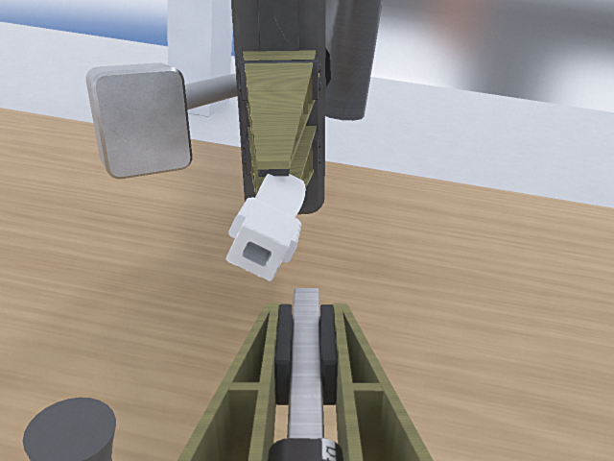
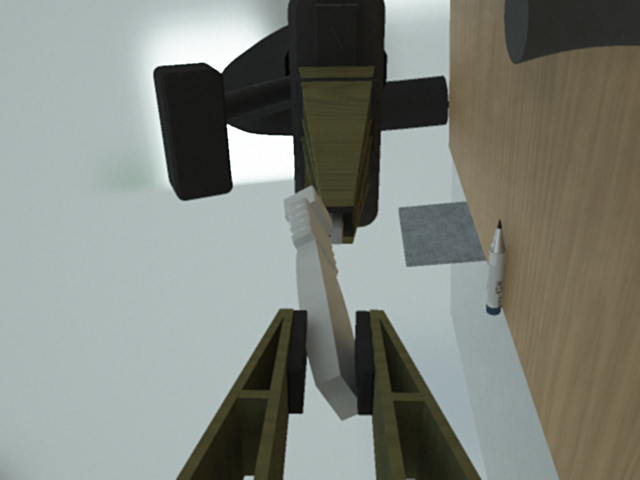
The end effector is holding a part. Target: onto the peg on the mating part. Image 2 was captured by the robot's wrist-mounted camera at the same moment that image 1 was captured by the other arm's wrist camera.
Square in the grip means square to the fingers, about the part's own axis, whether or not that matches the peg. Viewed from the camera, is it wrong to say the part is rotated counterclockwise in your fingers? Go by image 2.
No
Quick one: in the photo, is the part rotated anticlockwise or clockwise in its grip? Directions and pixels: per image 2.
It's rotated anticlockwise in its grip.
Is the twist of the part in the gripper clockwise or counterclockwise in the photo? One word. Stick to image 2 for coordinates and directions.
counterclockwise
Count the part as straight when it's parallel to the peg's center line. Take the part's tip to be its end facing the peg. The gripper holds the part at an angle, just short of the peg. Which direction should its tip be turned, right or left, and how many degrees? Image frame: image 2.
Right, 7 degrees
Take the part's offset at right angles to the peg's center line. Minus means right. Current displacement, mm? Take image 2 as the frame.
8.8 mm
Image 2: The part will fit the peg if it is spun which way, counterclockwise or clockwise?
clockwise
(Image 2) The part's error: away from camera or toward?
Toward the camera.
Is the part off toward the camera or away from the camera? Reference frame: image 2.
toward the camera
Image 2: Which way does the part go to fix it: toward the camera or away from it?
Away from the camera, 9.8 mm.
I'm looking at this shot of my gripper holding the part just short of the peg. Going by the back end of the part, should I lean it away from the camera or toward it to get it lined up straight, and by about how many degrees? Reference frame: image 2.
Toward the camera, 3°
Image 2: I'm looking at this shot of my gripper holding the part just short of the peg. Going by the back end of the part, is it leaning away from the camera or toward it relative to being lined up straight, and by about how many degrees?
Away from the camera, 3°
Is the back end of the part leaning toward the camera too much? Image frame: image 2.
No
